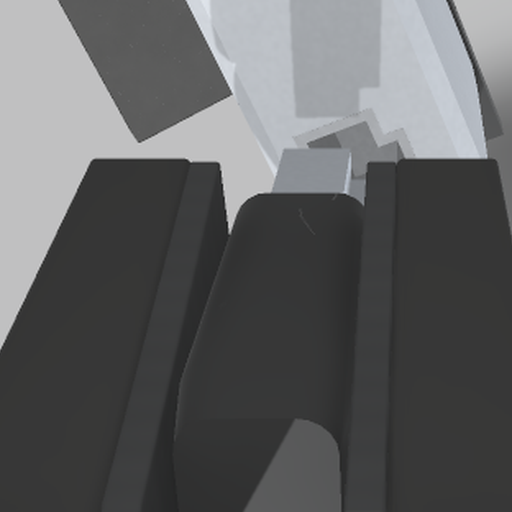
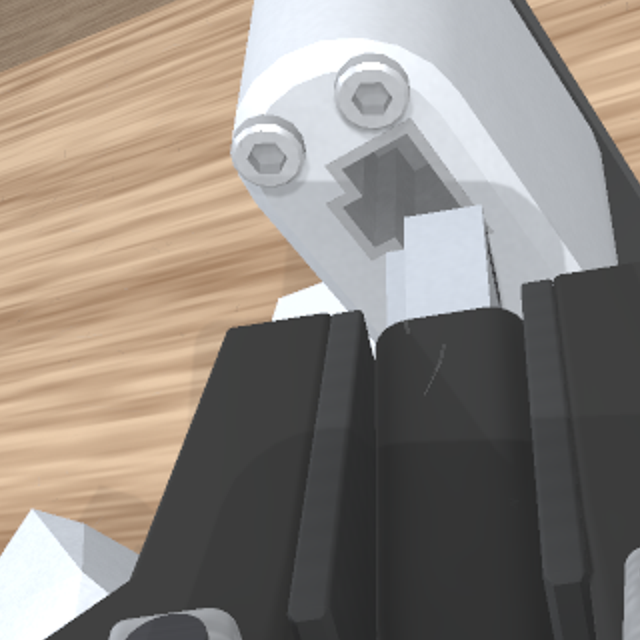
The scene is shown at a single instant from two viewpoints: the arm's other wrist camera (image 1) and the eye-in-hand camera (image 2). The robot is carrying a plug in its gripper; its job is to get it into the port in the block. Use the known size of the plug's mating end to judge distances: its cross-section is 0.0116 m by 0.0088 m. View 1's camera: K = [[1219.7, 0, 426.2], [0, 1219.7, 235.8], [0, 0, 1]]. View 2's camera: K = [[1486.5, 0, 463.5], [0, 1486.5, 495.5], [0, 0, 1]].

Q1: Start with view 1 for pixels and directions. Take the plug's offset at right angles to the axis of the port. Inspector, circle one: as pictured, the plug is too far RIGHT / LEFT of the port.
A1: Left
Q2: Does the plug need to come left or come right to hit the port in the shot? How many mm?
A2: Right, 3.7 mm
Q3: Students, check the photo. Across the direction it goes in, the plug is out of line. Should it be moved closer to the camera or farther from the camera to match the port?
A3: Farther
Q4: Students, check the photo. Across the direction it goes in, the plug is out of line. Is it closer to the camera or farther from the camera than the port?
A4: Closer
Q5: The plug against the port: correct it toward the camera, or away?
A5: away
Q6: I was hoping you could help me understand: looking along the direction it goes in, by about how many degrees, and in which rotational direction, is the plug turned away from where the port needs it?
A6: 22° clockwise
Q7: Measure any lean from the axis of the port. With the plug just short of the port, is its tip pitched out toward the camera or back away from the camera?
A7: Back away from the camera
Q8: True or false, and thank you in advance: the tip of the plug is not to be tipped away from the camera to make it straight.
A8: True
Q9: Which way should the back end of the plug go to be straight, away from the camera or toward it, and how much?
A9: Away from the camera, 2 degrees.
